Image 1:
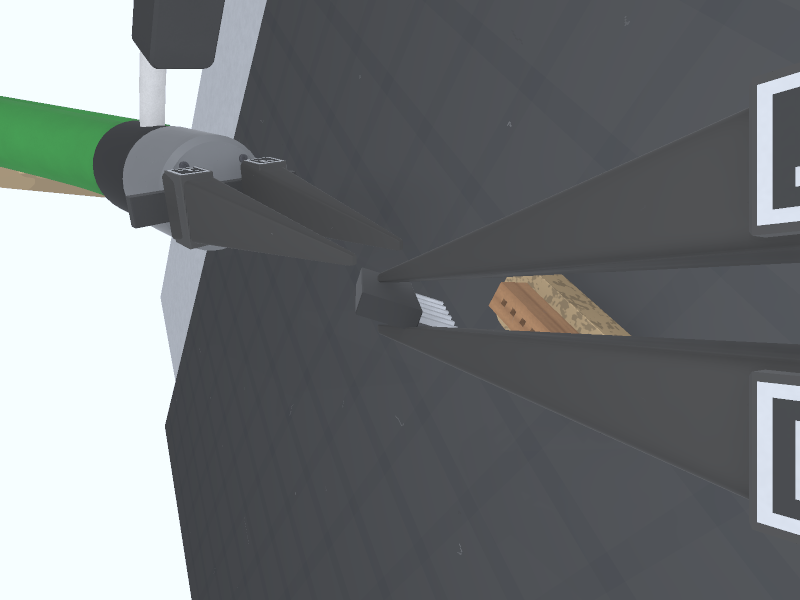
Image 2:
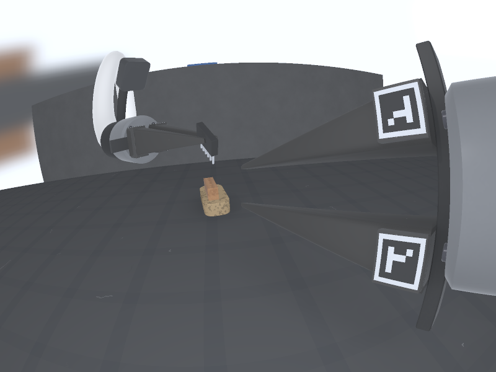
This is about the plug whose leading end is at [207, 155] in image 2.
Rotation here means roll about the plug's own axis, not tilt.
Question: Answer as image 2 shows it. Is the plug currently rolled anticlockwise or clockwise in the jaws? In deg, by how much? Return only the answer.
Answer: Clockwise, 16°

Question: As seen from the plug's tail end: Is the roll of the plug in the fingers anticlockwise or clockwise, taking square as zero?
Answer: Clockwise

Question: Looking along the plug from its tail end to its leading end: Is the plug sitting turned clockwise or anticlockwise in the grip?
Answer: Clockwise
